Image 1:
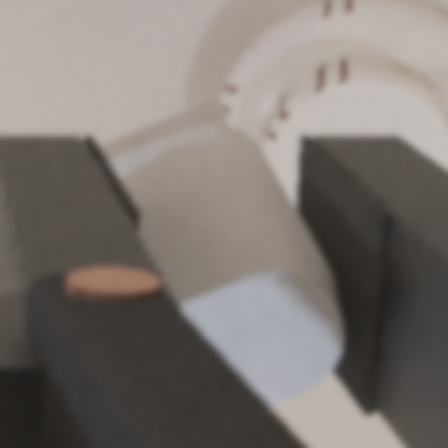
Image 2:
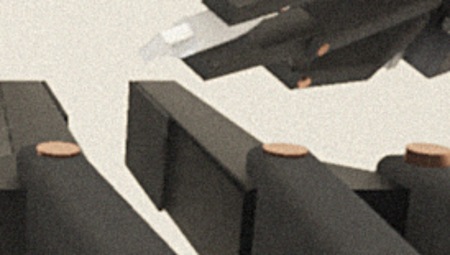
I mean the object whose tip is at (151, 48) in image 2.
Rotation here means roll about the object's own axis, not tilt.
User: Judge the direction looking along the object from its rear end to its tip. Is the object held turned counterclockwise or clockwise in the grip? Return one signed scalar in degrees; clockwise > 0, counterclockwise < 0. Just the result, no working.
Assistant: -24

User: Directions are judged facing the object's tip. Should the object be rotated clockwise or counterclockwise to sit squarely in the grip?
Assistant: counterclockwise

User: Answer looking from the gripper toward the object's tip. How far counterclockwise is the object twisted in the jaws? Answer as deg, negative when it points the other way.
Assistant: 24

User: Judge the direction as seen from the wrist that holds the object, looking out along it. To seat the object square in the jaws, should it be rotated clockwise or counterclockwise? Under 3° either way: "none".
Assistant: clockwise
